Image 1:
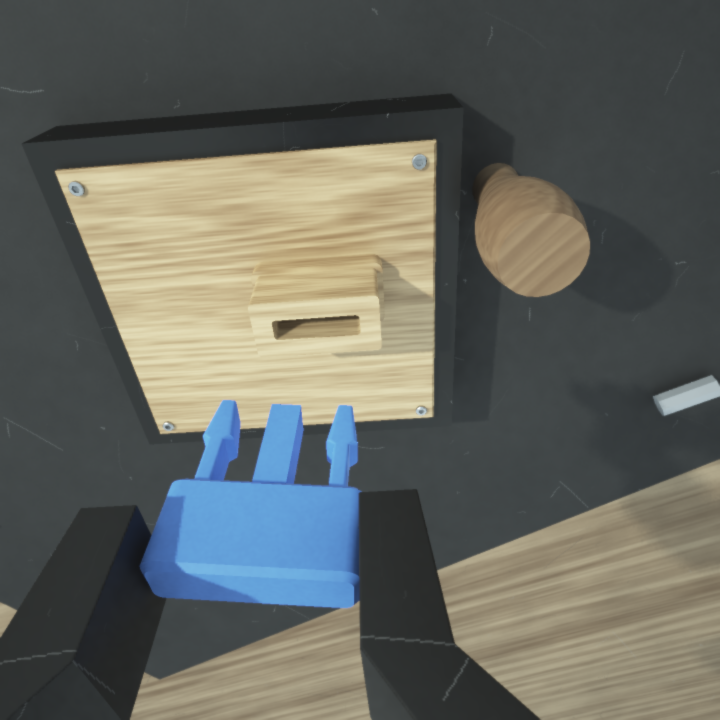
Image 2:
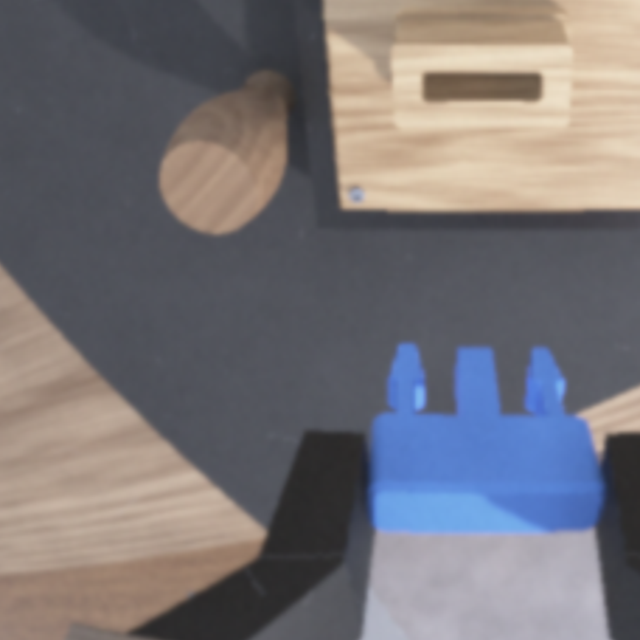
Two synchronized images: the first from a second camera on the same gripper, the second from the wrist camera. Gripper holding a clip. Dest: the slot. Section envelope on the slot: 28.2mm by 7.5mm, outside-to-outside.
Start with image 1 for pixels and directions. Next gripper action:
Tilt the clip's tail end 3° to the right and 5° toward the viewer, pivoting on its leading end. Twist it 5° anticlockwise, as seen from its tail end. Move the clip 4 mm to the right and 23 mm away from the viewer. Then push it straight in.
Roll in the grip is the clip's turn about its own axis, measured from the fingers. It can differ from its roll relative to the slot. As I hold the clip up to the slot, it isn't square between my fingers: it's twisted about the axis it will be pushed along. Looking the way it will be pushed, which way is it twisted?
Clockwise
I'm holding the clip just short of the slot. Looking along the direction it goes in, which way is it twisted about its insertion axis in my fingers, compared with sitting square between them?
Clockwise
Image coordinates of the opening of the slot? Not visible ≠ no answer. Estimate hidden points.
(316, 327)
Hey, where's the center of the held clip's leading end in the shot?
(288, 415)
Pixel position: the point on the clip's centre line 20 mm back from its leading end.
(269, 504)
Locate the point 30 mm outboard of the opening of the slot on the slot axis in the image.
(310, 386)
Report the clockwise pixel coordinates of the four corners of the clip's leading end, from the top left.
(221, 399), (352, 405), (352, 430), (227, 424)
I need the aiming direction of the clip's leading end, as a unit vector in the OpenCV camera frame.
[0.05, -0.65, 0.76]
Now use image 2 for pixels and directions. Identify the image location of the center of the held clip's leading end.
(473, 362)
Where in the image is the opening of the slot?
(481, 87)
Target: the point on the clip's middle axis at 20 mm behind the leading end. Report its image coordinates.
(481, 442)
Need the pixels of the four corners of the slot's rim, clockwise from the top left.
(420, 71), (543, 71), (542, 102), (421, 102)
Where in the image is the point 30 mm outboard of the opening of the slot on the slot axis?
(481, 141)
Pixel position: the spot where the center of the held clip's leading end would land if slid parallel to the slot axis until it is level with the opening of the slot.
(476, 176)
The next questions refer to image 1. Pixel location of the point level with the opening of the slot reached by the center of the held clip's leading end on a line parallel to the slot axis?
(311, 261)
